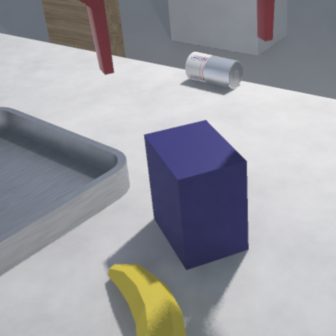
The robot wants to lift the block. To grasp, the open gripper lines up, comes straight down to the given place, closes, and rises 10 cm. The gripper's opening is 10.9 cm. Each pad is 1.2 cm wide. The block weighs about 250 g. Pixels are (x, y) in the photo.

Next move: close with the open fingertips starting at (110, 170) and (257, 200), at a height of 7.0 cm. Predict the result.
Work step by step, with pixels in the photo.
Way in: clear.
The fingers overlap it by 0.7 cm from their tips.
They meet a corner or a slope.
That's too steep for friction to hold.
Answer: It slips out as the fingers close.
